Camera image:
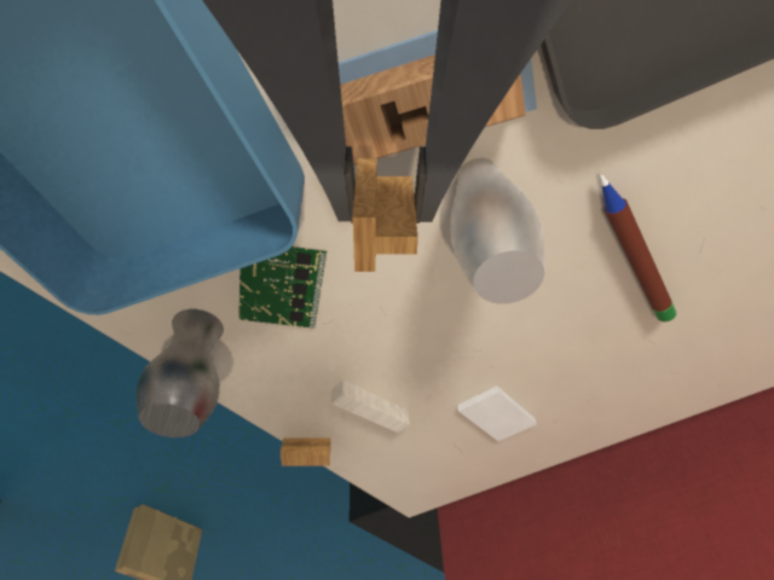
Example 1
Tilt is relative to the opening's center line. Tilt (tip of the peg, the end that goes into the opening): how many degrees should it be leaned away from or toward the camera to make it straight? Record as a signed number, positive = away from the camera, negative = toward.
-5°

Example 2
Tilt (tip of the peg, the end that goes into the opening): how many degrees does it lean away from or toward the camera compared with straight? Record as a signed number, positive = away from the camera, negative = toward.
5°

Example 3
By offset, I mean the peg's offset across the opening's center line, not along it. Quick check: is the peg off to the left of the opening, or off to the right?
It's off to the left.

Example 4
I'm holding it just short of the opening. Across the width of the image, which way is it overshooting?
To the left.

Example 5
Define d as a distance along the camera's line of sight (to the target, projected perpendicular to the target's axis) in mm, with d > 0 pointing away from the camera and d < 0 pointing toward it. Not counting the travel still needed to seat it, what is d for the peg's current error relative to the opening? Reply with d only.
-8.5

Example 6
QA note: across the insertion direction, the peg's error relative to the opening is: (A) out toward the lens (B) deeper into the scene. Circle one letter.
A

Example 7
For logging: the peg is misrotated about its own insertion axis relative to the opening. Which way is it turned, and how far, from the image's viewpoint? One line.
clockwise 17 degrees
